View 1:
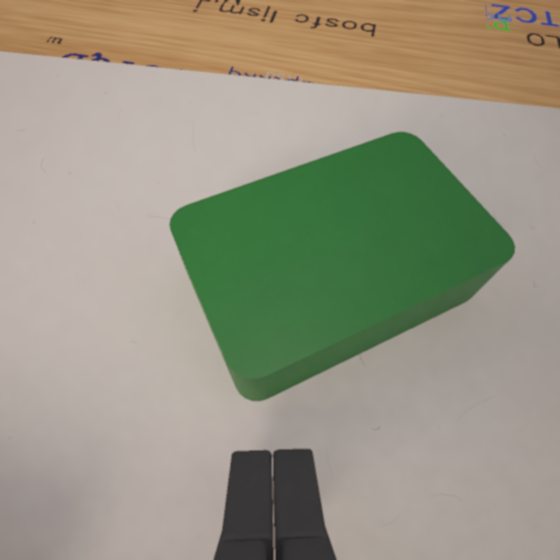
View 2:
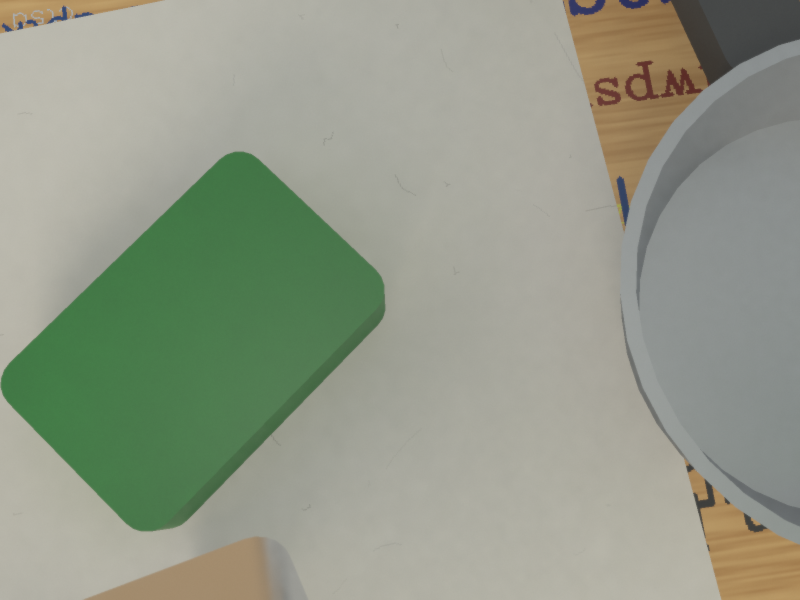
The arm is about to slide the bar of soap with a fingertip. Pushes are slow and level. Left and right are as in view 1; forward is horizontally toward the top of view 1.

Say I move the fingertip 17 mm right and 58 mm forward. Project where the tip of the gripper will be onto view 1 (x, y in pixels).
(331, 263)

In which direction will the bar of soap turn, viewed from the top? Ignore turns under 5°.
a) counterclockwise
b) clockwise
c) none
b
